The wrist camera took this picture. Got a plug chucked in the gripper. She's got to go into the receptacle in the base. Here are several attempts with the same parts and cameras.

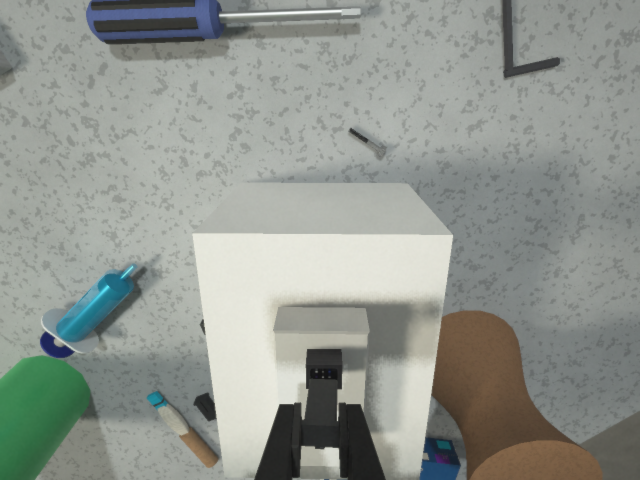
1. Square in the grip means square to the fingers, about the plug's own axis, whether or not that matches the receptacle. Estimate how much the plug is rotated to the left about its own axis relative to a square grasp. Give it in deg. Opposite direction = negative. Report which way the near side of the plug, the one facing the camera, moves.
0
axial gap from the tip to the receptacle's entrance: 11.2 mm

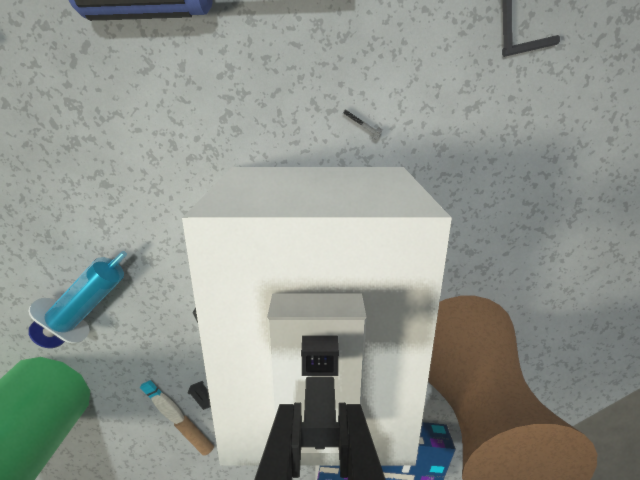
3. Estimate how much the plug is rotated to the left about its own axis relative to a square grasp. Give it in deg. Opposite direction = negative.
0
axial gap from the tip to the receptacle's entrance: 10.2 mm

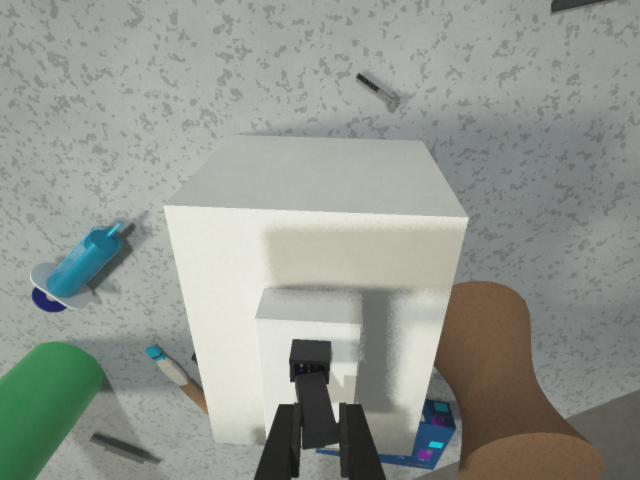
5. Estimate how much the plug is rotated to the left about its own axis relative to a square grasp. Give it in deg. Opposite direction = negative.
-2
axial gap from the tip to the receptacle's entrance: 1.5 mm

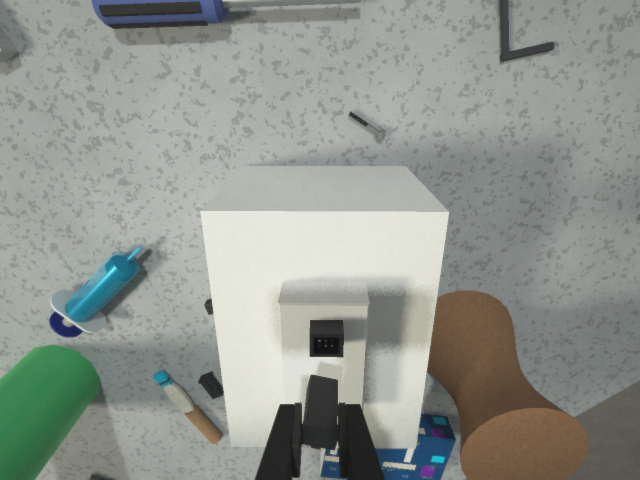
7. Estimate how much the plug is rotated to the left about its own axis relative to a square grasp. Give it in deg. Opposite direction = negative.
-12
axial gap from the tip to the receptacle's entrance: 22.7 mm
